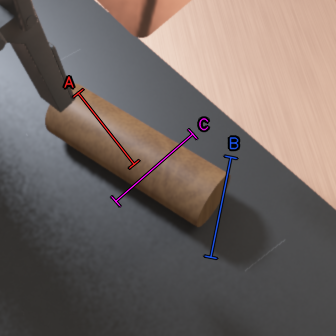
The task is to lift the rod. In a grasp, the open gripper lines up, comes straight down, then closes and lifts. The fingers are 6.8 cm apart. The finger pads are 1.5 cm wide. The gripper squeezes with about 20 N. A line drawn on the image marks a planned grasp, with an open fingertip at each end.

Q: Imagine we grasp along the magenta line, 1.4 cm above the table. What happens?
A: It's held firmly, and lifts cleanly.
